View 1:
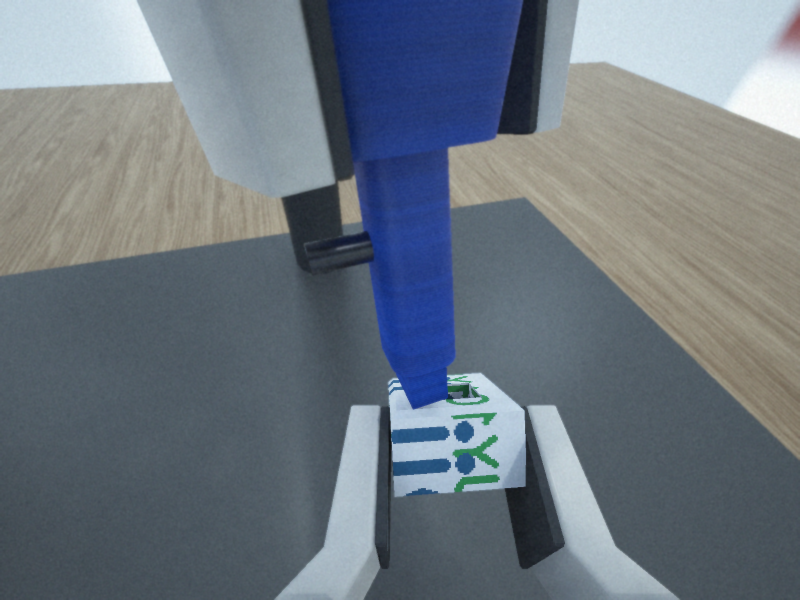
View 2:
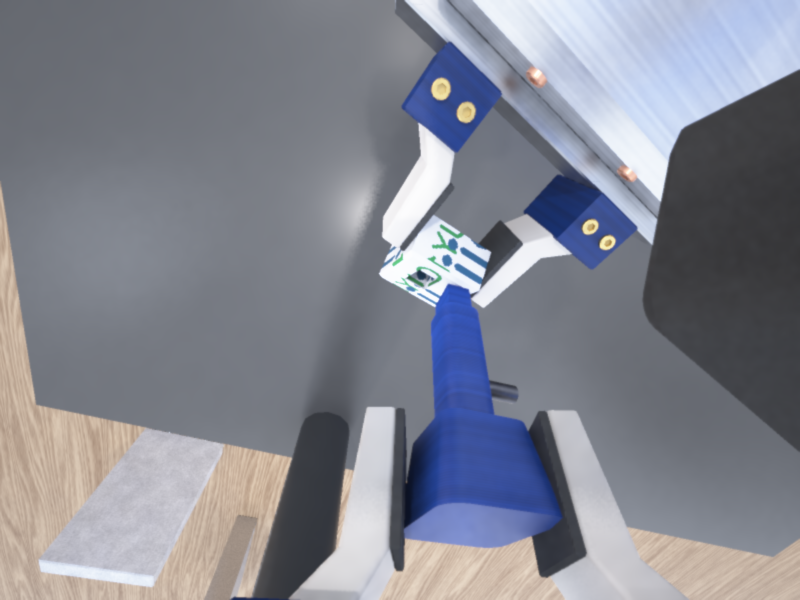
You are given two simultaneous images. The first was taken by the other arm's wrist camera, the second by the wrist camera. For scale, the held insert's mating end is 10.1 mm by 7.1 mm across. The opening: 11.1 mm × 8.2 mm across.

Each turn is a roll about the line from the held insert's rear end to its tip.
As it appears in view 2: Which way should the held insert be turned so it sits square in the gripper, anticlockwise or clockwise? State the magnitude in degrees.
20 degrees anticlockwise
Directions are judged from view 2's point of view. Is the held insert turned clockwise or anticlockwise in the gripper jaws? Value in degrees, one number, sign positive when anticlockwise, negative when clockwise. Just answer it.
-20
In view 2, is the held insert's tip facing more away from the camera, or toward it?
Away
